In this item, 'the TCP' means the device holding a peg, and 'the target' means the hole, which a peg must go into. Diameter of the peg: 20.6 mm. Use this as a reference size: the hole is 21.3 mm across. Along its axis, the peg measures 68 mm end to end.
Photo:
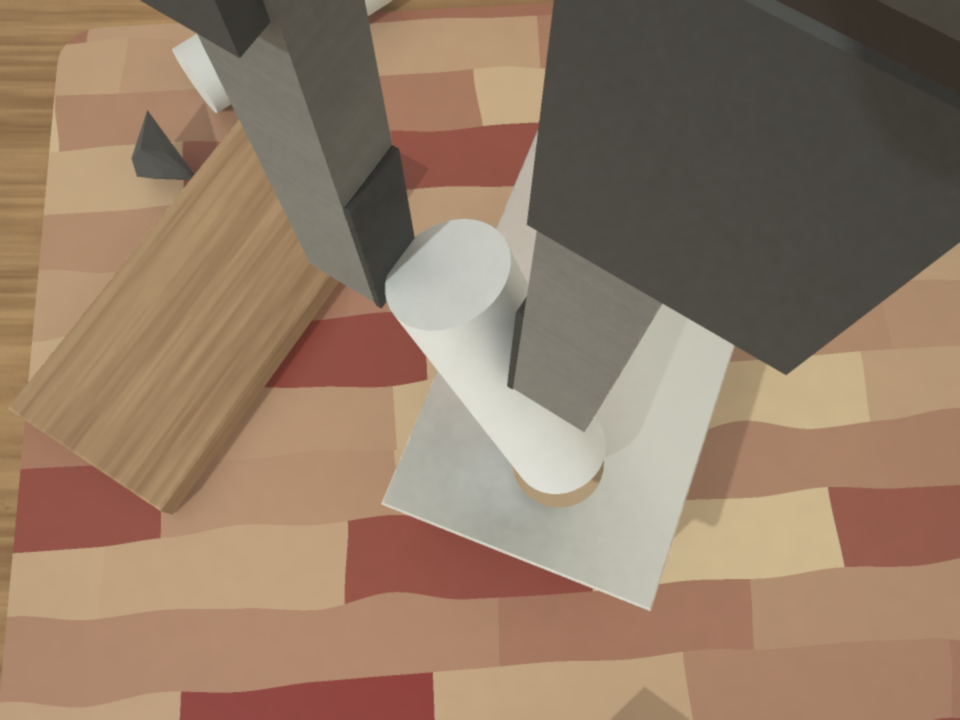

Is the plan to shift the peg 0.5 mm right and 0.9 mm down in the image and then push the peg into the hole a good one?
Not yet. Tilt the peg's top 19° right and 13° down in the image, pivoting on its leading end. Then make that move, and slide it straight in.

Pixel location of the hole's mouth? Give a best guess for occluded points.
(558, 460)

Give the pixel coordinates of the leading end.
(559, 449)

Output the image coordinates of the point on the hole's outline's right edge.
(604, 460)

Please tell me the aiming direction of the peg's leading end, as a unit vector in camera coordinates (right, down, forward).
[0.33, 0.48, 0.81]

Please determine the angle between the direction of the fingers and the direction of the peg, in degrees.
24

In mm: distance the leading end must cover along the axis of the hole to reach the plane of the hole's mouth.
Hard to tell when looking along the axis: about 5 to 26 mm. A look from the side would help.

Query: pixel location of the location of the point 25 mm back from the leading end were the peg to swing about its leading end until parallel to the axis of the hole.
(571, 425)

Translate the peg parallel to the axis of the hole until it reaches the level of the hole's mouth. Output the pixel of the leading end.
(555, 457)
